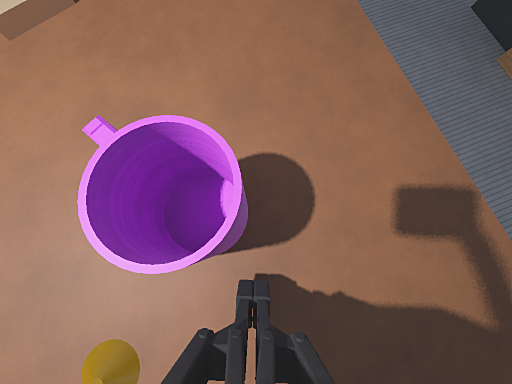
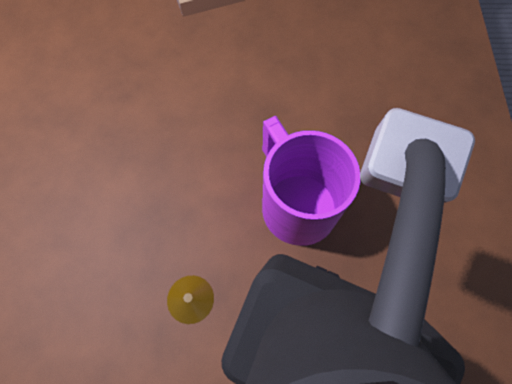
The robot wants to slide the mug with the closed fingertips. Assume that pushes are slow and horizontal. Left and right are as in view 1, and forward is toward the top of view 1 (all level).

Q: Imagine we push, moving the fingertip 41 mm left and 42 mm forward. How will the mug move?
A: It slides, and turns clockwise by about 15° (seen from above).

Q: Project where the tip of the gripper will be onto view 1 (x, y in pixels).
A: (198, 233)

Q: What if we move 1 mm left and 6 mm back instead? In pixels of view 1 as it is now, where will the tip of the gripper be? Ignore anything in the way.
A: (252, 303)
